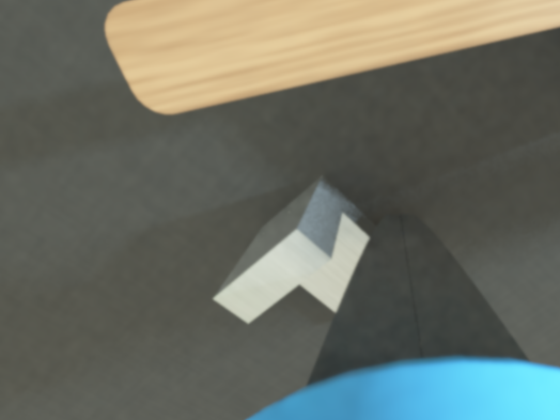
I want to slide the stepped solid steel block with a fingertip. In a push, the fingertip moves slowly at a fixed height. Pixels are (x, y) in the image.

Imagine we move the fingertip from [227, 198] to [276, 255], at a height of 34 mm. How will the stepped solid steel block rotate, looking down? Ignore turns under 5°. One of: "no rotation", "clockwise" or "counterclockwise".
no rotation
